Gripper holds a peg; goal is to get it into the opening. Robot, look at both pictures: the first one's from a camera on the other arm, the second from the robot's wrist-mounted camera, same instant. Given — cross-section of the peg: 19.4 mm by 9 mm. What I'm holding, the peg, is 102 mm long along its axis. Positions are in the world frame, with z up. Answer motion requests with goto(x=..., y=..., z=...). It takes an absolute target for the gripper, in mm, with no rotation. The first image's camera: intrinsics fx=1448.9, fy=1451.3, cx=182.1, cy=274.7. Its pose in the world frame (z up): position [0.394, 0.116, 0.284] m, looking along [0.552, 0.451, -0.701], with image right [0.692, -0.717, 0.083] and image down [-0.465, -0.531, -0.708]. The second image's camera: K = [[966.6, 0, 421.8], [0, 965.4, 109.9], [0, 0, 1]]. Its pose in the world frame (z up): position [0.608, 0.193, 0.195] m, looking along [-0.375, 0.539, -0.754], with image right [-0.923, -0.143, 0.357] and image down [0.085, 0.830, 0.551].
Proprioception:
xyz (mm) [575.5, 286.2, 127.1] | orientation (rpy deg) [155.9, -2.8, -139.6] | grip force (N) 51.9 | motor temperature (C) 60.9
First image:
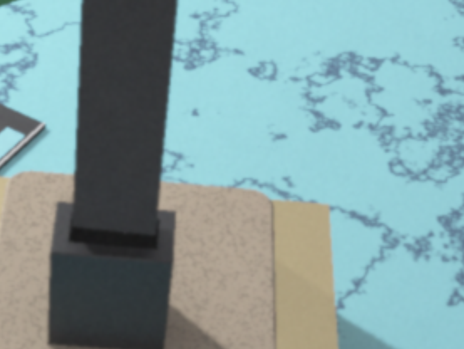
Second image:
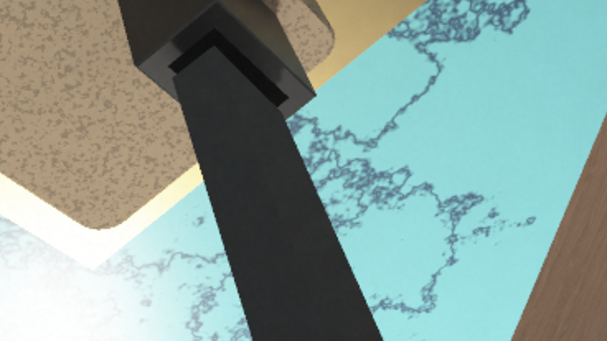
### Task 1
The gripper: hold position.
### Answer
goto(x=575.5, y=286.2, z=127.1)
